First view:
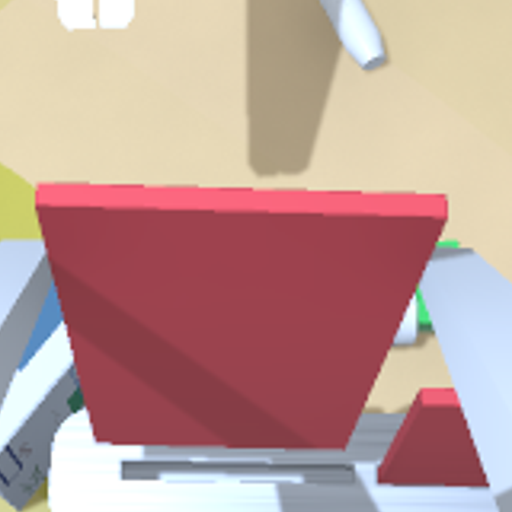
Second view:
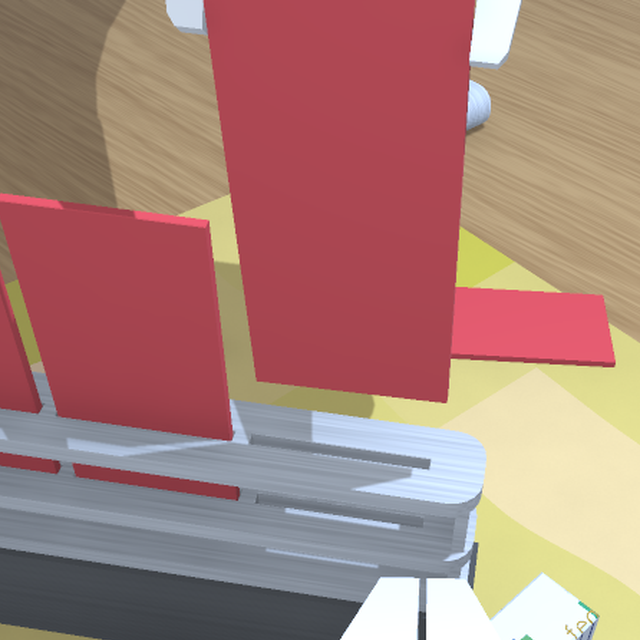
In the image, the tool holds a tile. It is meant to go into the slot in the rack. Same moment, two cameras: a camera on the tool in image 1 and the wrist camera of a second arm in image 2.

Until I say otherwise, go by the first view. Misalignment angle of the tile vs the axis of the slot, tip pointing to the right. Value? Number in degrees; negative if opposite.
-2
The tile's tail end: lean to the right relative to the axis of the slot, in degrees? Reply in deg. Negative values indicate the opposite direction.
2
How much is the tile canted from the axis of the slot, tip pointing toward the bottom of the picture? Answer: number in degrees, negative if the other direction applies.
2
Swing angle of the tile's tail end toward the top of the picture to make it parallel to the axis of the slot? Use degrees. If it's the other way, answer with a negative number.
-2
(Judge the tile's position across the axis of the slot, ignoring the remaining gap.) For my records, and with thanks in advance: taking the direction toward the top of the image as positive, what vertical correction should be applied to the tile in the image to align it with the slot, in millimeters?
-1 mm
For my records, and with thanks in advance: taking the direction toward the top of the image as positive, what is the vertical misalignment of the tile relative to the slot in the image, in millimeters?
+1 mm
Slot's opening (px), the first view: (237, 471)
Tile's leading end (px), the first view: (220, 439)
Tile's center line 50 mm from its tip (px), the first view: (229, 340)
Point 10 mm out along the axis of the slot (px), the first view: (237, 460)
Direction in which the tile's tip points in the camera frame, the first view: [-0.02, 0.51, 0.86]
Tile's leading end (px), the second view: (351, 388)
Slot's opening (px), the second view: (339, 451)
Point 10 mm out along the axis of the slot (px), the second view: (339, 419)
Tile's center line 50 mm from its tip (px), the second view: (344, 178)
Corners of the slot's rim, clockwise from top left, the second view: (252, 433), (430, 458), (428, 469), (248, 443)
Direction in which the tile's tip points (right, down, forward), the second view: [-0.02, 0.67, 0.74]
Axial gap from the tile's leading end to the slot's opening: 21 mm
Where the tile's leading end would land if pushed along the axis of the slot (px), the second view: (351, 456)
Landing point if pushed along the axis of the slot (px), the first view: (221, 465)
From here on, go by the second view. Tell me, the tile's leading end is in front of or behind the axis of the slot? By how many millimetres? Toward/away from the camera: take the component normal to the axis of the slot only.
In front, 2 mm
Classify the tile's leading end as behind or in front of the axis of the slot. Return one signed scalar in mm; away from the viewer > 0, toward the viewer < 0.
-2
